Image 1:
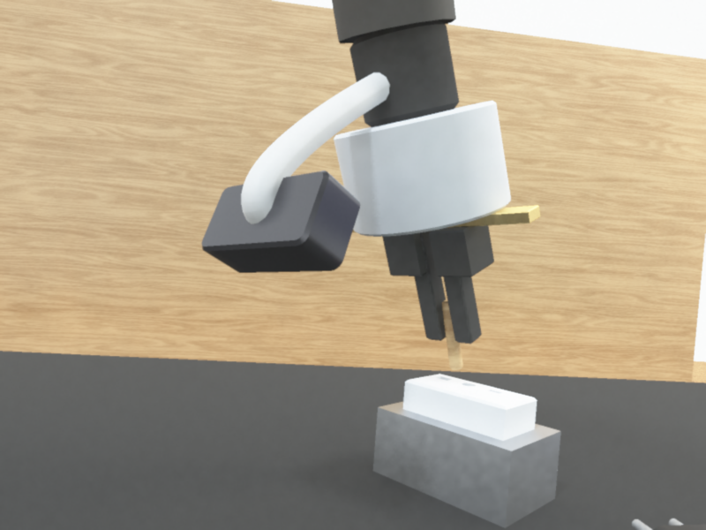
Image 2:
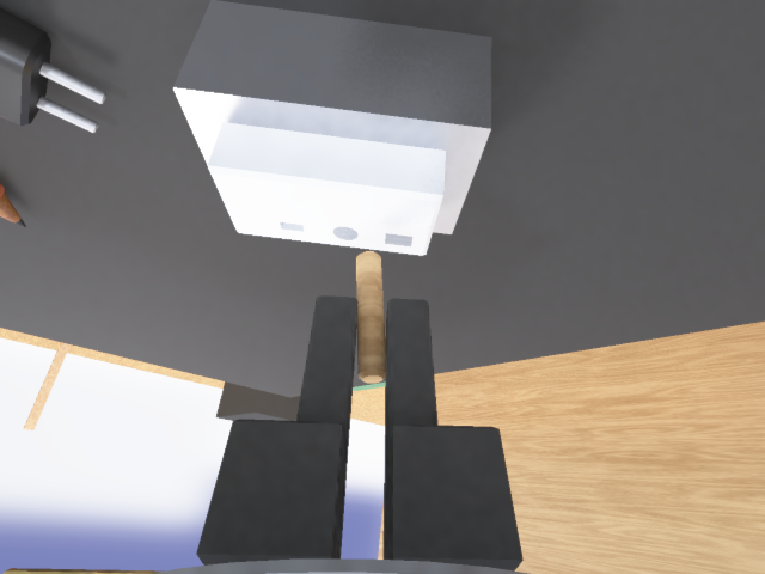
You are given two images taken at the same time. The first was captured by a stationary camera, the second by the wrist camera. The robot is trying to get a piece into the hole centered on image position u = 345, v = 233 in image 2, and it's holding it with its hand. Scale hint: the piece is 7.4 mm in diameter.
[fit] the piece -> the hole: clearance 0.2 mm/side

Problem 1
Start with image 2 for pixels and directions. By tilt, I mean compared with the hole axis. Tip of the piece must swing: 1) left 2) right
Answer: 2
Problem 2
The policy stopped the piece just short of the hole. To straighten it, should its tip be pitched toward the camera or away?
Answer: Its tip should be pitched toward the camera.
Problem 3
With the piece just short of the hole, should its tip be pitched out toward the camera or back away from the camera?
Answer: Out toward the camera
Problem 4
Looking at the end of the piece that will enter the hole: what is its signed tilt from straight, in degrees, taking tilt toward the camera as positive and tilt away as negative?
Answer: -9°
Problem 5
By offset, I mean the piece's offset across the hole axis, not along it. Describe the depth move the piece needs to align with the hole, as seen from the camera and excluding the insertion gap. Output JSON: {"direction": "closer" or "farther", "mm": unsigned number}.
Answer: {"direction": "farther", "mm": 1.5}
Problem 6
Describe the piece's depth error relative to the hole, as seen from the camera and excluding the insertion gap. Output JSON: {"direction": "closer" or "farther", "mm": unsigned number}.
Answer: {"direction": "closer", "mm": 1.5}
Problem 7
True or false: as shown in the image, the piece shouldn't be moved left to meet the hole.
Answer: False
